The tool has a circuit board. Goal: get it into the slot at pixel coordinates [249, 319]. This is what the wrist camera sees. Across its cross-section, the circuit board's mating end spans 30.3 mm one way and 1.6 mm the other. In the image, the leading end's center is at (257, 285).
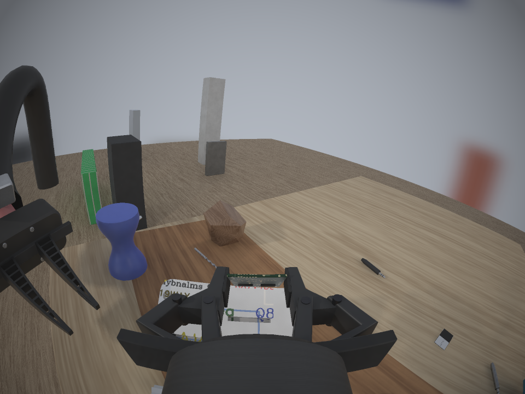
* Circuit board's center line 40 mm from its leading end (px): (257, 276)
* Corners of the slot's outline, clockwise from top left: (227, 316), (270, 318), (270, 322), (227, 320)
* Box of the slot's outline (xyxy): [227, 316, 270, 322]
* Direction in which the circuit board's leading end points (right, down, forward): [-0.03, 0.48, 0.88]
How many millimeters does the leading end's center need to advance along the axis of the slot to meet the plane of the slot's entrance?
Hard to tell from nearly end-on: roughly 19 to 38 mm. A side view would help.
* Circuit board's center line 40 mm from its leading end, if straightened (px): (264, 265)
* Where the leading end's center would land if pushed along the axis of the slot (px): (253, 294)
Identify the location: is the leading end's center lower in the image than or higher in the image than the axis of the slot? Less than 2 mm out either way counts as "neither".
Higher
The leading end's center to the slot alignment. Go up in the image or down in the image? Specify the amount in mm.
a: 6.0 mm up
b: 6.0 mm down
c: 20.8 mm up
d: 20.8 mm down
d
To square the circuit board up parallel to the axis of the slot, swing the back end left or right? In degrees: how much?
Right, 6 degrees
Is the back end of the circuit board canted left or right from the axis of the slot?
Left
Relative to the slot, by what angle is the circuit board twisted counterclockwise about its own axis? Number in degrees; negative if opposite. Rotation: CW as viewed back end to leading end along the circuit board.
2
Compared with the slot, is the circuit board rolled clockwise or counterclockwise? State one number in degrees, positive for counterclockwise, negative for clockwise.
2
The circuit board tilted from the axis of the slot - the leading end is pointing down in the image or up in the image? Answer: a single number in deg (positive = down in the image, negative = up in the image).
-9
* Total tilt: 11 degrees
